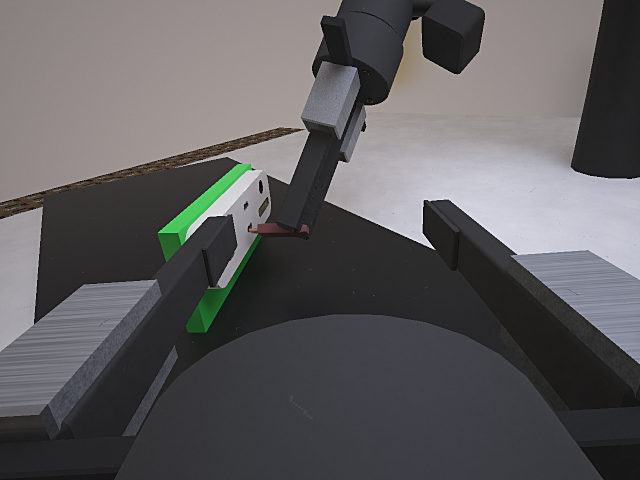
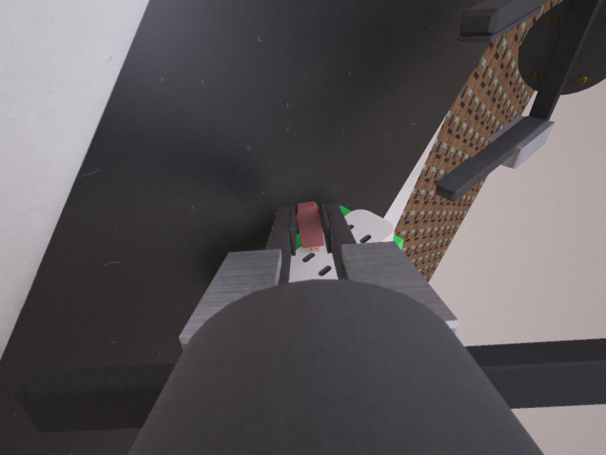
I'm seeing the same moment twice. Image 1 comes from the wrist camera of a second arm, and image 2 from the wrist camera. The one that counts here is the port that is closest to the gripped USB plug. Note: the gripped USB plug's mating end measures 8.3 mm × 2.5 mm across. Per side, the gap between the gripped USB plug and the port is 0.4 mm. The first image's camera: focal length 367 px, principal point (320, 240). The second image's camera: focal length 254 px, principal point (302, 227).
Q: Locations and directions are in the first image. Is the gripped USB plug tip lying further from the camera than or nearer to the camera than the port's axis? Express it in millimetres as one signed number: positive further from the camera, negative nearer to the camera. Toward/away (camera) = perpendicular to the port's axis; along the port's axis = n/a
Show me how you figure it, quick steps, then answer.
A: The first image: tip at (250, 231), port at (249, 227)
The second image: tip at (314, 250), port at (308, 257)
Let g be the gap along the axis, d the offset away from the first image's camera, and s the offset downward in the first image
s ≈ 2.5 mm
In the first image it looks 0.7 mm out along the axis: 0.95 g + 0.32 d = 0.7
In the second image it looks 4.9 mm across the axis (right is positive): -0.99 d - 0.11 s = 4.9
Solving: g = 2.5 mm, d = -5.2 mm
So: -5.2

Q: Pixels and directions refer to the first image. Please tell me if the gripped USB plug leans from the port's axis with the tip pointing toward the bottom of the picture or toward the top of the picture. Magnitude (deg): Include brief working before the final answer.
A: Tip at (250, 231)
30 mm back along its center line: (292, 230)
If it were straight, that would be at (292, 230)
The difference has a component of 0.0 px toward the top of the picture
At about 1.44 px/mm, that's 0.0 / 1.44 = 0.0 mm
Its rear end leans asin(0.0 / 30) = 0° that way
So: 0°

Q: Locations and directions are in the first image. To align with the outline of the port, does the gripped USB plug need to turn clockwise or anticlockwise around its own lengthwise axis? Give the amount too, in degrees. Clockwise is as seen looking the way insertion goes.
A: 38° anticlockwise

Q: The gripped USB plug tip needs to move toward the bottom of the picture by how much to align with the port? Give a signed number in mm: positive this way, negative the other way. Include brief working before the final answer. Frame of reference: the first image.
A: Tip at (250, 231), port at (249, 227)
Gap along the axis ≈ 2.5 mm
Pushed straight in, it lands at (247, 231)
Its miss has a component of 3.5 px toward the bottom of the picture
Scale that way ≈ 1.4 px/mm
Offset = 3.5 / 1.4 = 2.5 mm
So: -2.5
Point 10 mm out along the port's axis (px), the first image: (263, 227)
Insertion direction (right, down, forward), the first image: [-0.99, 0.02, 0.14]
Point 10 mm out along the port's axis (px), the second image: (306, 247)
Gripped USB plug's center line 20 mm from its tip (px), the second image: (310, 229)
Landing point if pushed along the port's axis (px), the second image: (314, 253)

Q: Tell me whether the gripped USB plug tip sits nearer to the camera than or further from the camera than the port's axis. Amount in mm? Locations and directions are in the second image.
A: 3.2 mm further

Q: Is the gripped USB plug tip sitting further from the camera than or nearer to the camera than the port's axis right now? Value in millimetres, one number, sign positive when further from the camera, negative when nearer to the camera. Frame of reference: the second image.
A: 3.2
